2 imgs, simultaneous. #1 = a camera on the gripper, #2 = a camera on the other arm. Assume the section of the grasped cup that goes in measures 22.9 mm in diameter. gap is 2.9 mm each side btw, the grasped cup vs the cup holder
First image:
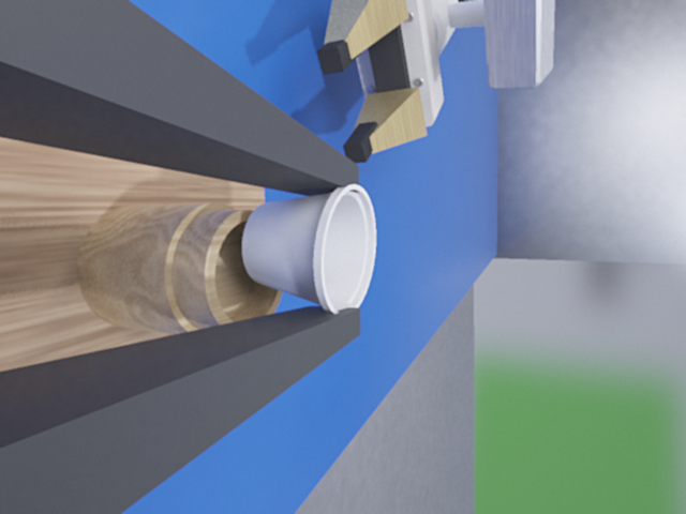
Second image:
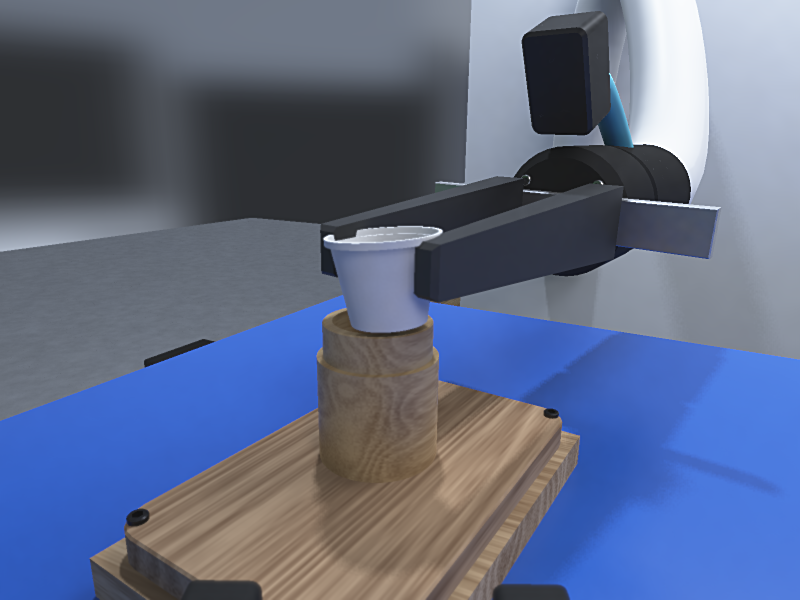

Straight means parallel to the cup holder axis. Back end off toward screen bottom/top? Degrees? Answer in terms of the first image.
Toward screen bottom, 4°
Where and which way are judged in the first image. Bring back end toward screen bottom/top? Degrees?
Toward screen top, 4°
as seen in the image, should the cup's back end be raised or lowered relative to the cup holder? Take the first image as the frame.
it should be raised.
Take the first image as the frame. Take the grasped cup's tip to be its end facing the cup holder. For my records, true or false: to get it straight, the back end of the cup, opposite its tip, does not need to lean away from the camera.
True
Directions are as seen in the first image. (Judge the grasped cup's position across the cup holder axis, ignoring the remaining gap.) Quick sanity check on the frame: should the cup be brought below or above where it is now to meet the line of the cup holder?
Below
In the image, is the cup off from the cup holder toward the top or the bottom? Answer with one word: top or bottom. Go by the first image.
top
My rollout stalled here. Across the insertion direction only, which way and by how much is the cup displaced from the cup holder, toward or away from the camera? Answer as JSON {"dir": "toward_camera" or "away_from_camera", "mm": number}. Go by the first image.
{"dir": "away_from_camera", "mm": 4}
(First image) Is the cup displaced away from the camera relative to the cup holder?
Yes
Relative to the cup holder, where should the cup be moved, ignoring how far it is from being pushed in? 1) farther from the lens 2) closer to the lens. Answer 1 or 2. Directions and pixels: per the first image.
2
